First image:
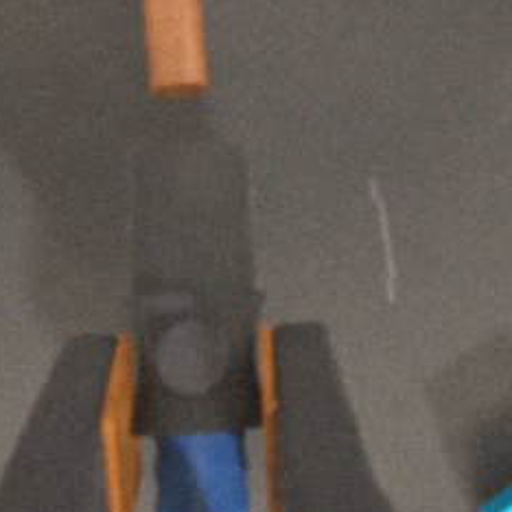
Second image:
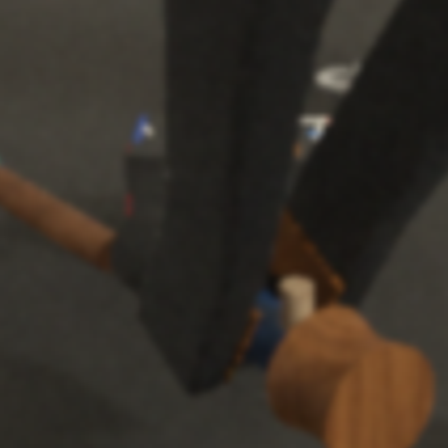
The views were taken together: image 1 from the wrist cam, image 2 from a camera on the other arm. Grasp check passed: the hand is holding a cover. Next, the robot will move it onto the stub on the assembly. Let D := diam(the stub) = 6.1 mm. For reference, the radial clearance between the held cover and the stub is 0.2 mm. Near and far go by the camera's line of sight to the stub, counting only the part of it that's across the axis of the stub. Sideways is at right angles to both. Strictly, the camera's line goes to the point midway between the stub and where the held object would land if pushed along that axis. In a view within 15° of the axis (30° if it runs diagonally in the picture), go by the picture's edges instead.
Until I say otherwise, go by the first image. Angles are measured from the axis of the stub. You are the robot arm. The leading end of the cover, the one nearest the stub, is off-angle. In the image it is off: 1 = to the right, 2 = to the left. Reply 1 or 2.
1

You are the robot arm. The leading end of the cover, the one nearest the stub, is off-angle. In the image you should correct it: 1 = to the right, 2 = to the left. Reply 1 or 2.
2

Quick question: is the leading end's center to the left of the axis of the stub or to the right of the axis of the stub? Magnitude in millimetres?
right, 0.5 mm

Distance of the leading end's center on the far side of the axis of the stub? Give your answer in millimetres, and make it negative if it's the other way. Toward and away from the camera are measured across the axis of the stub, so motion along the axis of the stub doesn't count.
-3.9

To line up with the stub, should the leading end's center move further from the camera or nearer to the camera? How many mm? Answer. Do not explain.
further, 3.9 mm

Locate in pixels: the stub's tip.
(179, 90)

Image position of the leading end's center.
(189, 149)

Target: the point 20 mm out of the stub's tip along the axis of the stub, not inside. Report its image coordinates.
(197, 277)

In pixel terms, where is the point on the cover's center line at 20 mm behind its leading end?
(196, 349)

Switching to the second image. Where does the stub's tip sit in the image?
(113, 255)

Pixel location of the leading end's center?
(143, 247)

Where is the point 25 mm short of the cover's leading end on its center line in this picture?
(239, 313)

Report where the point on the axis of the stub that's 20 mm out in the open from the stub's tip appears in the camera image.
(191, 302)

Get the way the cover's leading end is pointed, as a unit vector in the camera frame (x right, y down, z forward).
[-0.49, -0.25, 0.84]

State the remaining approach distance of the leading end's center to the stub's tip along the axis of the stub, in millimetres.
7.3 mm

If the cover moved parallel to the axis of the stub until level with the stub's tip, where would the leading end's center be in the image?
(115, 231)

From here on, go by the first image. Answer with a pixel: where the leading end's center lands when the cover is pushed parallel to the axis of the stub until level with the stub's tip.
(183, 80)
